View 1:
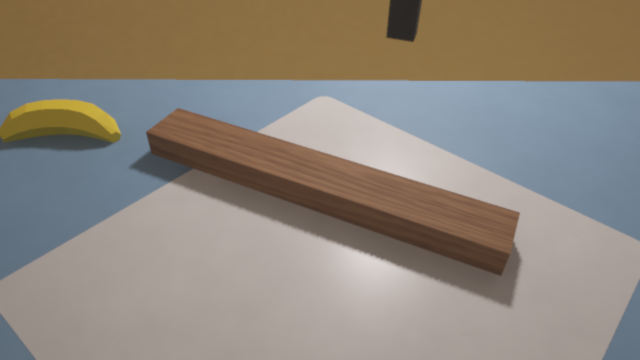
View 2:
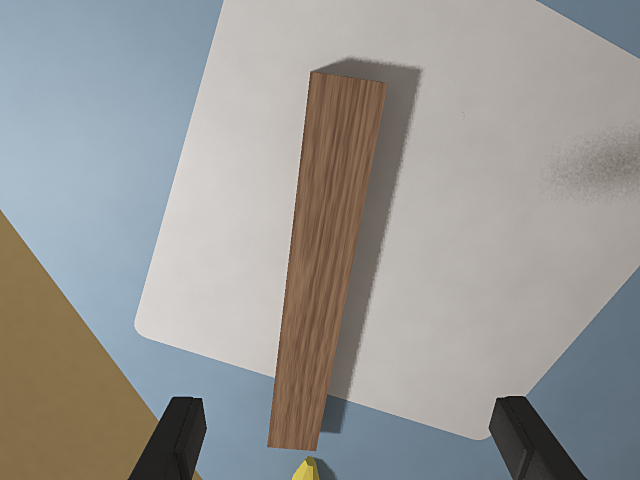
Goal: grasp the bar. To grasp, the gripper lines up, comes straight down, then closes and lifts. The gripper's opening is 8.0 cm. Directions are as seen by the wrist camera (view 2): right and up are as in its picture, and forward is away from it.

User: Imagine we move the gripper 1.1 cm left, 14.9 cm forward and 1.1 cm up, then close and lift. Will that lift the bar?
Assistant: Yes.

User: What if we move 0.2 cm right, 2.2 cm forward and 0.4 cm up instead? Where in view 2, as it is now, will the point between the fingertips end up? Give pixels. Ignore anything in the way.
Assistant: (350, 369)

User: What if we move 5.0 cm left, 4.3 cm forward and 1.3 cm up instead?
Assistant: (214, 329)

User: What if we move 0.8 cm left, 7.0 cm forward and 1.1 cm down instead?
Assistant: (320, 366)

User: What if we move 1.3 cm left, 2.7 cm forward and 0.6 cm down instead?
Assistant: (307, 395)

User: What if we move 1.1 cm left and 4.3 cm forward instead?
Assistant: (312, 363)

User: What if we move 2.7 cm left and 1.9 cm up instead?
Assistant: (251, 343)
